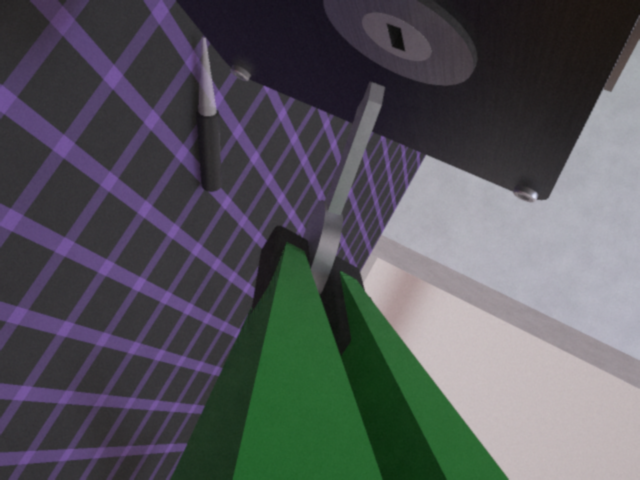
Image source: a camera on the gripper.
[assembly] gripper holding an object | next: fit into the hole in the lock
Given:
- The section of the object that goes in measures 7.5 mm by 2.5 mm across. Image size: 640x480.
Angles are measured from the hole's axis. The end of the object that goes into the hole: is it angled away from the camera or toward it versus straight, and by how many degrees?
Toward the camera, 20°
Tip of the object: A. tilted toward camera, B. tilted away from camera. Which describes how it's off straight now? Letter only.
A
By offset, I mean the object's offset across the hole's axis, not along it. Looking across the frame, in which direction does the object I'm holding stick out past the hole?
To the right.
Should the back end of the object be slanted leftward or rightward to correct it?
It should be slanted leftward.
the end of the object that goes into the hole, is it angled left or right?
left
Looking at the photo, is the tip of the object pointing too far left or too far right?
It's pointing too far left.
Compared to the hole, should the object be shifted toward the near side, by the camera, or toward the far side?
Toward the near side, 2.3 mm.
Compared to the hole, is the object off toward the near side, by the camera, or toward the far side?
Toward the far side, 2.3 mm.
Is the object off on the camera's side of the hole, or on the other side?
the other side
